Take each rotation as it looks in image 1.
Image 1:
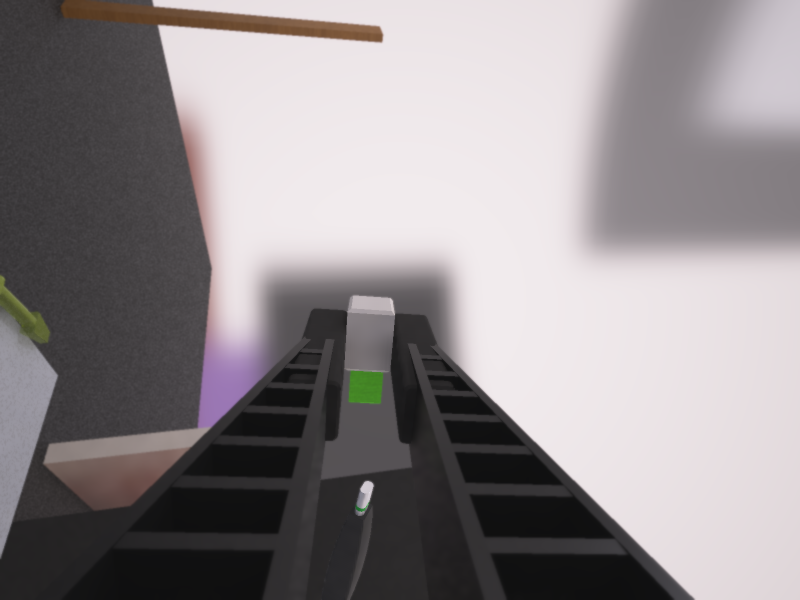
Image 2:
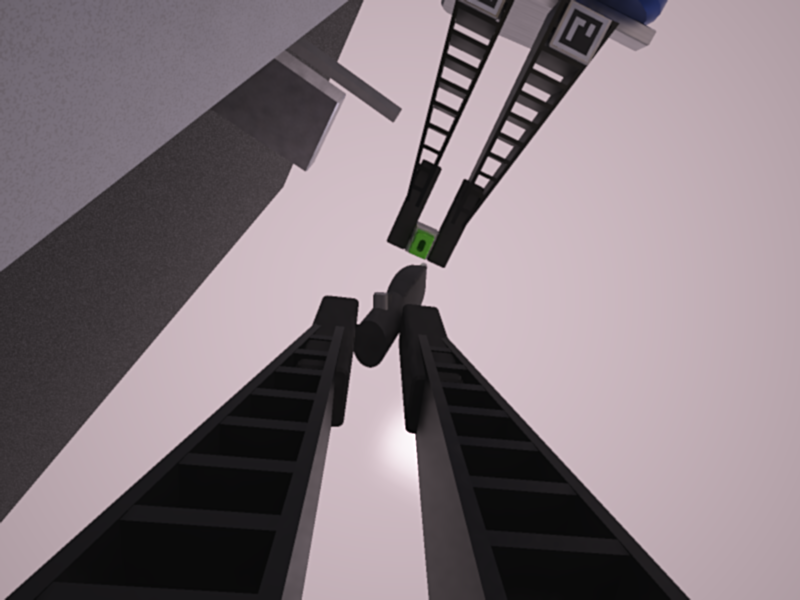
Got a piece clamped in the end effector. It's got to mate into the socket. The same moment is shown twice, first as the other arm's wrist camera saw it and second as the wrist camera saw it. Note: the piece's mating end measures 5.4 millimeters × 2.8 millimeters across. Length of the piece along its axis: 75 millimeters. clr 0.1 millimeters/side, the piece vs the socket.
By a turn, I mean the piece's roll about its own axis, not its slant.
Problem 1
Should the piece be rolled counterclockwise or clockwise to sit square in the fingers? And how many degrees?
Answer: counterclockwise, 5°
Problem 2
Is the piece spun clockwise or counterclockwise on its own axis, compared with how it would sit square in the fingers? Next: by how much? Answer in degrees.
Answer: clockwise, 5°
